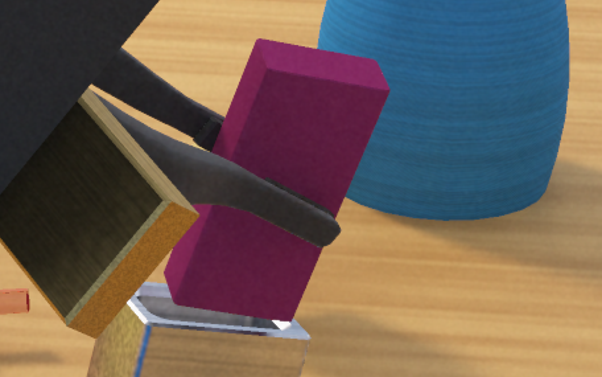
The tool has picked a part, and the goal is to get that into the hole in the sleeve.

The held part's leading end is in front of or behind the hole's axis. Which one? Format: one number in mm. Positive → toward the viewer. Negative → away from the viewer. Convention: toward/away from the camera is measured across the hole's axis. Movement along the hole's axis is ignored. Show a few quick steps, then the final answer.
Leading end at [227, 297], hole at [210, 307]
Gap along the axis ≈ 3.7 mm
Pushed straight in, it lands at [220, 322]
Its miss has a component of 12.1 px toward the viewer
Scale that way ≈ 2.52 px/mm
Offset = 12.1 / 2.52 = 4.8 mm
Final answer: 4.8

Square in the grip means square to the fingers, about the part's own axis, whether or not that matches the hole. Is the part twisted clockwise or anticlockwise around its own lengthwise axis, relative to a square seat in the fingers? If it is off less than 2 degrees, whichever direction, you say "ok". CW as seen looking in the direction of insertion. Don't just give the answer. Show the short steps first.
Across its leading end, its midline runs from [167, 287] to [286, 306]
Square in the fingers, that would run from [176, 302] to [277, 292]
So it's rolled about 21° clockwise
Final answer: clockwise

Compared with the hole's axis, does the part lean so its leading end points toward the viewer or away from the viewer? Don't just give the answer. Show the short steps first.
If it were straight, the part would be seen about 71° from end-on
It's seen about 59° from end-on
Its rear end leans 71 - 59 = 12° toward the viewer, so its leading end points away from the viewer
Final answer: away

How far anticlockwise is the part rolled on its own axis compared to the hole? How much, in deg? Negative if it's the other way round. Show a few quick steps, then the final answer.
Across its leading end, its midline runs from [167, 287] to [286, 306]
Matched to the hole, that would run from [169, 291] to [284, 302]
So it's rolled about 5° clockwise
Final answer: -5

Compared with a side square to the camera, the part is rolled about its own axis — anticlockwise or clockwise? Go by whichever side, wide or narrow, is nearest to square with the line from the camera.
anticlockwise

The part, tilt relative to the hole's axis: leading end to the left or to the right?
left

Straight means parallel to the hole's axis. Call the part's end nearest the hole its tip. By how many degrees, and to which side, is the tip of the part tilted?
7° to the left
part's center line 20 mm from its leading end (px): [277, 175]
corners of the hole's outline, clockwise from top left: [134, 287], [260, 298], [287, 327], [159, 316]
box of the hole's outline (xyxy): [134, 287, 287, 327]
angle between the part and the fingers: 65 degrees
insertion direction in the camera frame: [-0.22, 0.94, 0.27]
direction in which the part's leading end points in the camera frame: [-0.30, 0.83, 0.48]
